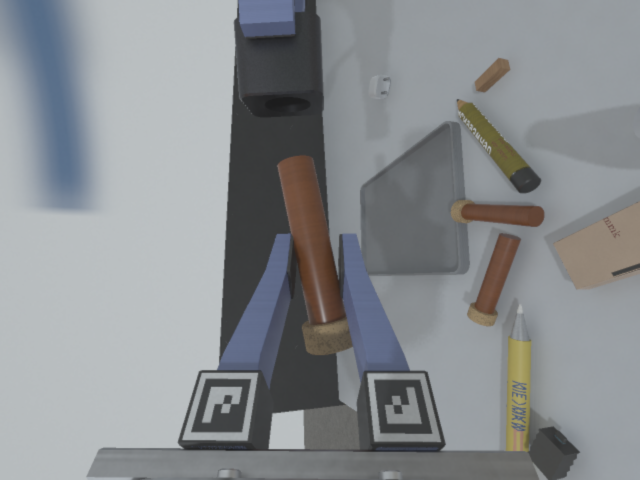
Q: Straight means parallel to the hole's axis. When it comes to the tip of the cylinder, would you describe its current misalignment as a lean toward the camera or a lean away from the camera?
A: Away
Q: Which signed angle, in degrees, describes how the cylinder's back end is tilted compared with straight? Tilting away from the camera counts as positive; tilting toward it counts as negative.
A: -13°
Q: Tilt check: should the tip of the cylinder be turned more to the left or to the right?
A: right
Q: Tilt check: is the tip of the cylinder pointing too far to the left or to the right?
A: left
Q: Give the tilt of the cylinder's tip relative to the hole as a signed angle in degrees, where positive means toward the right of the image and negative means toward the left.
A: -8°
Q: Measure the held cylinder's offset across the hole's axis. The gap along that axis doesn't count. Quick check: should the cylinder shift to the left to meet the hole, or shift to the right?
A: It should shift to the left.
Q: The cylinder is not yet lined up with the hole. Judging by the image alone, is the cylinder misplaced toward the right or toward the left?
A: Toward the right
